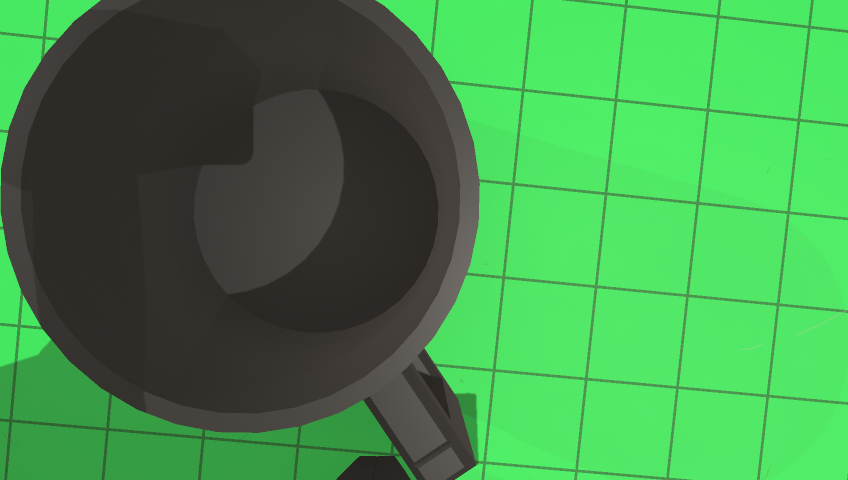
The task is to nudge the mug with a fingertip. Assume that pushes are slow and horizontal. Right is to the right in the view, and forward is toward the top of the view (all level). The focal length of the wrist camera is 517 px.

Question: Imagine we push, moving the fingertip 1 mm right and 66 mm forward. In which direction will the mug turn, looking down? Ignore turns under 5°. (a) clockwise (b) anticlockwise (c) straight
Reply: b
